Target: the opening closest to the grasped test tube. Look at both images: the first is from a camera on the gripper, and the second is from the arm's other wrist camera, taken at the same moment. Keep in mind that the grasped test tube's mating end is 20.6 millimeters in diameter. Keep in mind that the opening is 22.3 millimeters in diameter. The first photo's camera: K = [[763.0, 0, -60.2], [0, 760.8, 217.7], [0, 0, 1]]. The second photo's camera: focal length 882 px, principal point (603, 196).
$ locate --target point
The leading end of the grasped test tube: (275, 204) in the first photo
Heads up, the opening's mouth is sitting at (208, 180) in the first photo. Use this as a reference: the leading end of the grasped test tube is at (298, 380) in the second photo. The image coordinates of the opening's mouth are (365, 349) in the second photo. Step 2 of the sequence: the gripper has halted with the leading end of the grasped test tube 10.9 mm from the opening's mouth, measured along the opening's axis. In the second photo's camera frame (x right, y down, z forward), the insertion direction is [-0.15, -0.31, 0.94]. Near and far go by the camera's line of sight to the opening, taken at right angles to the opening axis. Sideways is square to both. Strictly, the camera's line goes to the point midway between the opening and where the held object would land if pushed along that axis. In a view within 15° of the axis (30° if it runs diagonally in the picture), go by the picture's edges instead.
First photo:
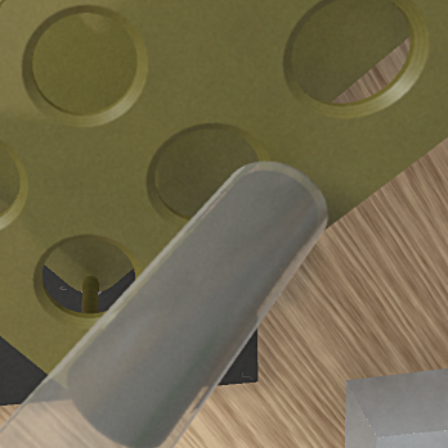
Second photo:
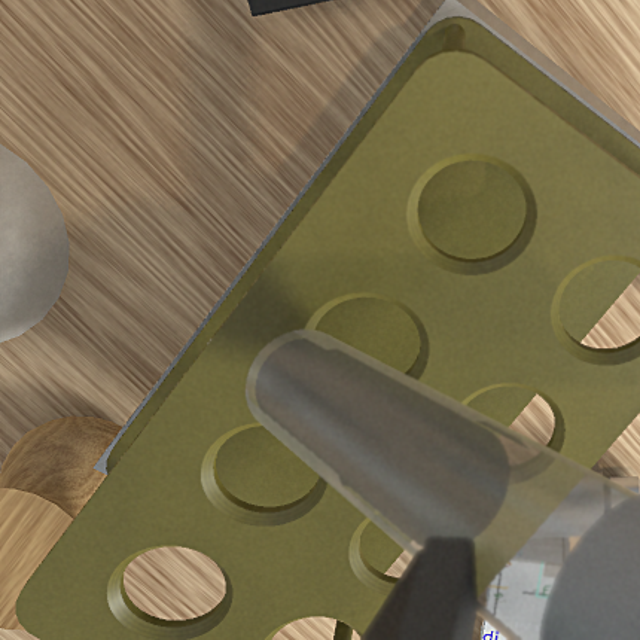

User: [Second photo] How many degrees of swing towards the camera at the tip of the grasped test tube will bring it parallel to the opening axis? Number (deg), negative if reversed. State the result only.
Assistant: 22
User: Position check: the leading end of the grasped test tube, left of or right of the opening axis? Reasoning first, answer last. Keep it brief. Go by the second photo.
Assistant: Tip at (298, 380), opening at (365, 349)
Gap along the axis ≈ 10.9 mm
Pushed straight in, it lands at (307, 353)
Its miss has a component of 54.8 px left
Scale that way ≈ 4.93 px/mm
Offset = 54.8 / 4.93 = 11.1 mm
=> left
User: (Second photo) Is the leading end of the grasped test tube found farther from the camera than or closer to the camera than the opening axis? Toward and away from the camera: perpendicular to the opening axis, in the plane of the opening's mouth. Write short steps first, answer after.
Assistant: The second photo: tip at (298, 380), opening at (365, 349)
The first photo: tip at (275, 204), opening at (208, 180)
Let g be the gap along the axis, d the offset away from the second photo's camera, and s the offset to the right in the second photo
s ≈ -11.1 mm
In the second photo it looks 8.0 mm out along the axis: 0.48 g + 0.88 d + 0.05 s = 8.0
In the first photo it looks 8.7 mm out along the axis: 0.4 g - 0.67 d - 0.63 s = 8.7
Solving: g = 10.7 mm, d = 3.9 mm
=> farther
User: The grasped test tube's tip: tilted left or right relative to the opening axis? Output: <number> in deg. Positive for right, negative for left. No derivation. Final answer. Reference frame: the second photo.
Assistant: -24
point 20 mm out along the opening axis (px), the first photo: (221, 219)
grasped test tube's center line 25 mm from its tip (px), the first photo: (223, 269)
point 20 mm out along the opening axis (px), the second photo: (354, 400)
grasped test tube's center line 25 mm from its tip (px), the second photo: (347, 413)
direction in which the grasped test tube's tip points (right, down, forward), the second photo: [-0.61, -0.07, 0.79]
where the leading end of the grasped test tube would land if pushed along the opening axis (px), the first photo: (265, 183)
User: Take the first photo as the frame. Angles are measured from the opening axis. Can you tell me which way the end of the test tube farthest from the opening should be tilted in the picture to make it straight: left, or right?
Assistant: Right
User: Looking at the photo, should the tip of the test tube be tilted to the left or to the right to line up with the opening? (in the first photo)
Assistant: To the left.
